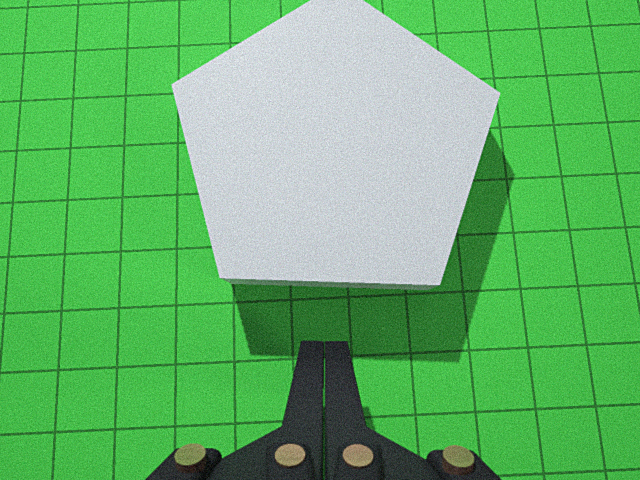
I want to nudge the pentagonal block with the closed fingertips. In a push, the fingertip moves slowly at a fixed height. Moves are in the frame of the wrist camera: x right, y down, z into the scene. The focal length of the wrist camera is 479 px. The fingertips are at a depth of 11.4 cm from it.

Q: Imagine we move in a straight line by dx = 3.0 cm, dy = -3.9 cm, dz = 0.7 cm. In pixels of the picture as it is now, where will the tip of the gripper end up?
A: [442, 212]

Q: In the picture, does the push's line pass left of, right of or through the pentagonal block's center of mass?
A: Right of it

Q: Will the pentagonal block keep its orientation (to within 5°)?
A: No

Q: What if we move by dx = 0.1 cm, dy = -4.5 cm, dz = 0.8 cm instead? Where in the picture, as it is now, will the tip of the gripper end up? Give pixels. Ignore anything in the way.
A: [328, 188]

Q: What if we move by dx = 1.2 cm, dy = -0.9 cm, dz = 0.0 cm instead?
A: [374, 336]
